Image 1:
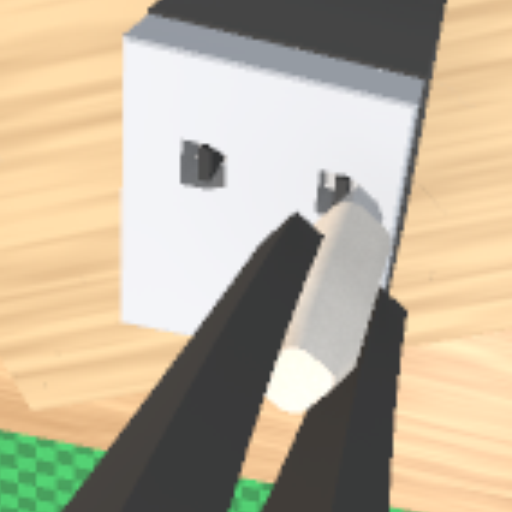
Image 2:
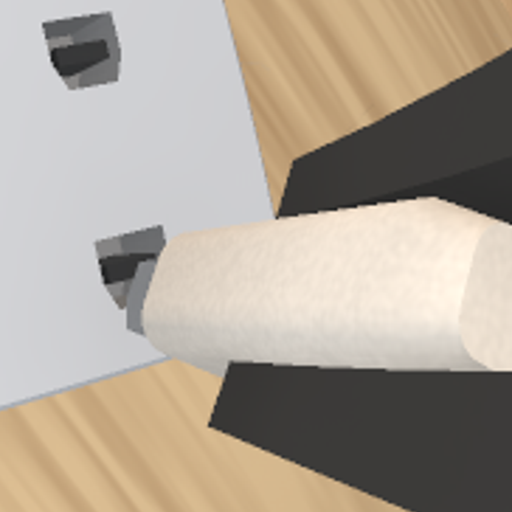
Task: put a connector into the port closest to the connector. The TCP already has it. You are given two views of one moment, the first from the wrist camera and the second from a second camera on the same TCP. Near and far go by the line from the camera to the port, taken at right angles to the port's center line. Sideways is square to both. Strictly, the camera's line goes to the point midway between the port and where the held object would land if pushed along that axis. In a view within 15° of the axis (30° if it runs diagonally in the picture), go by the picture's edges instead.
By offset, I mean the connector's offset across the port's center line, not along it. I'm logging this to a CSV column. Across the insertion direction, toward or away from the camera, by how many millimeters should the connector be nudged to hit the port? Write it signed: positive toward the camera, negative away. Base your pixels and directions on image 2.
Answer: 0.9
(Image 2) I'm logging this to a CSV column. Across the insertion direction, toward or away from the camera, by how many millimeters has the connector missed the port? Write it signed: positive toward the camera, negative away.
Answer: -0.9
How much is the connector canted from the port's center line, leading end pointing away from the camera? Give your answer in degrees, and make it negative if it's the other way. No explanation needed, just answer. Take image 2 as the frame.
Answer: 2
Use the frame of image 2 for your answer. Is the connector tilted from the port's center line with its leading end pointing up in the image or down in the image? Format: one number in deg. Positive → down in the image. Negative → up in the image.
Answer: 1
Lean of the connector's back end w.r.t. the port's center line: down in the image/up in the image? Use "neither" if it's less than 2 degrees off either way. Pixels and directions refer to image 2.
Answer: neither
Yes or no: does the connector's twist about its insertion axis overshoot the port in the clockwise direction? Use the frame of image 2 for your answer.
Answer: Yes
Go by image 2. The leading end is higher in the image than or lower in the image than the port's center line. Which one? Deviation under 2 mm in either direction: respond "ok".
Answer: Lower
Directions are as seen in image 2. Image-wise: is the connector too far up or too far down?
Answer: Too far down
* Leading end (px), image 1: (358,211)
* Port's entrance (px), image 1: (339,196)
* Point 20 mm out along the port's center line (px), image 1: (321,244)
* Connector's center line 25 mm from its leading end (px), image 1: (333,278)
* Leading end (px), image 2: (159,306)
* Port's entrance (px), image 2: (136,268)
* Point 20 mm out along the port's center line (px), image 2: (229,266)
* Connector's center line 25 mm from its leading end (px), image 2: (282,306)
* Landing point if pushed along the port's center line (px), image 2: (142,305)
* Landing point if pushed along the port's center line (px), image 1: (361,202)
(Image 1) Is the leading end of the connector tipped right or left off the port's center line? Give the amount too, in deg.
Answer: 1 degree right
